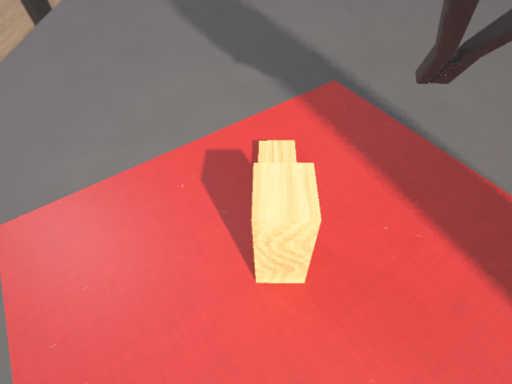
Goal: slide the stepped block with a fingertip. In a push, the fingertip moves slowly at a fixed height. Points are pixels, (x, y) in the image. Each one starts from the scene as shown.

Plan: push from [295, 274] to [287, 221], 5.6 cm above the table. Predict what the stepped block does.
It slides along with almost no turn.

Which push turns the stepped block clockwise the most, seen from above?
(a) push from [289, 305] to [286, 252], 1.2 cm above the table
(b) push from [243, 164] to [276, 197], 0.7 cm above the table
(b)

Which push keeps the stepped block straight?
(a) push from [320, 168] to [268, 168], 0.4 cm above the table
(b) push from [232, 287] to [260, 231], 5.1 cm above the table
(b)
